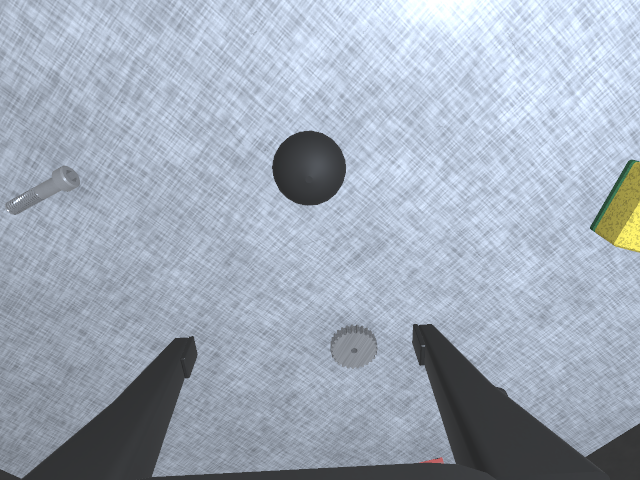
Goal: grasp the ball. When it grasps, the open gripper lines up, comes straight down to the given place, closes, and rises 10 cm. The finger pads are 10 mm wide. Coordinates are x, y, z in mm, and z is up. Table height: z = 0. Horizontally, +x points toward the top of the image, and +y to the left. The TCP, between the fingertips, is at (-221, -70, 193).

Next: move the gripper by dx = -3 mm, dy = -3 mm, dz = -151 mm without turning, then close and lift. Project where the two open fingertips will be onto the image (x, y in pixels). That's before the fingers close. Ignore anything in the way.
(250, 215) and (371, 208)

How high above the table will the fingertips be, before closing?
43 mm

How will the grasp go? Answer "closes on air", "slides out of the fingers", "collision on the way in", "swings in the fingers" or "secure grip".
closes on air
